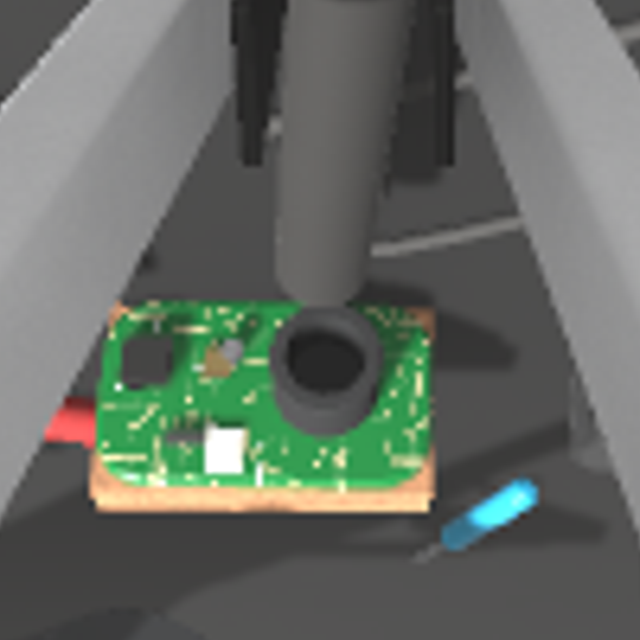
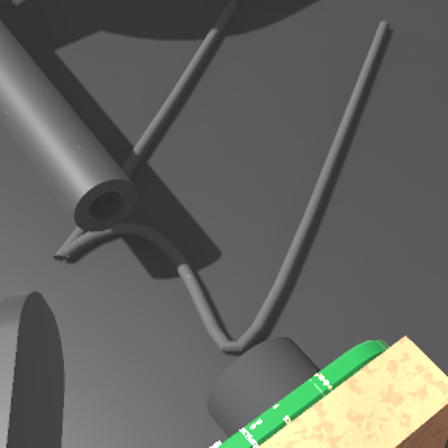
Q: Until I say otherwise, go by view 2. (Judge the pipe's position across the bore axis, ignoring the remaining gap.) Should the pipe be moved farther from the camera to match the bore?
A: Yes

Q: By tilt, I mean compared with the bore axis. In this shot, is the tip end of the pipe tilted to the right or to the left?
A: It's tilted to the left.

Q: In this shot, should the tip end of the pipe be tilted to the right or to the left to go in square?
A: It should be tilted to the right.
